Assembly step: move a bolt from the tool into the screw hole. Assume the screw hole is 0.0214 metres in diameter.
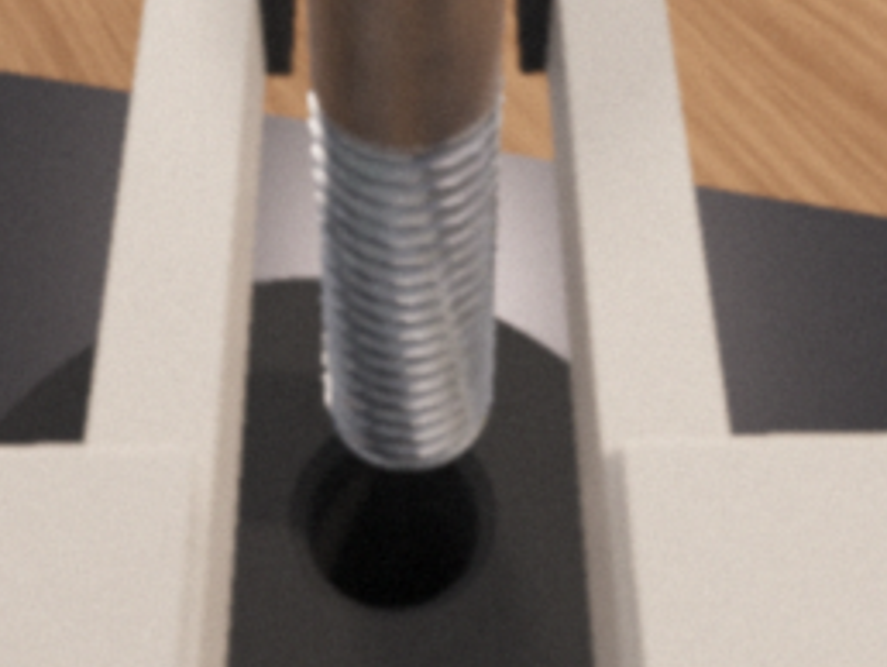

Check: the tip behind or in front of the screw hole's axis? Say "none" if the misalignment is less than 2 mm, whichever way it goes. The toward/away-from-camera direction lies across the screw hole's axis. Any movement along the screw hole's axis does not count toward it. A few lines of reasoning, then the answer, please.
Tip at x=409, y=398, screw hole at x=392, y=513
Gap along the axis ≈ 13.4 mm
Pushed straight in, it lands at x=410, y=457
Its miss has a component of 56.0 px away from the viewer
Scale that way ≈ 7.83 px/mm
Offset = 56.0 / 7.83 = 7.2 mm
So: behind
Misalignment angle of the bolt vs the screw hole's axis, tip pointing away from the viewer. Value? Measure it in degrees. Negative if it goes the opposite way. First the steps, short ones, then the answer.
Tip at x=409, y=398
50 mm back along its center line: x=406, y=114
If it were straight, that would be at x=406, y=132
The difference has a component of 18.0 px away from the viewer
At about 7.8 px/mm, that's 18.0 / 7.8 = 2.3 mm
Its rear end leans asin(2.3 / 50) = 3° that way, so its tip points toward the viewer
So: -3
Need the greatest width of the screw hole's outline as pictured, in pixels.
176
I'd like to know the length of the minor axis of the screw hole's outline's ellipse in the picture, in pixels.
170
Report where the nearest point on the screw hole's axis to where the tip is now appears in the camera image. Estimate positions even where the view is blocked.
x=391, y=456
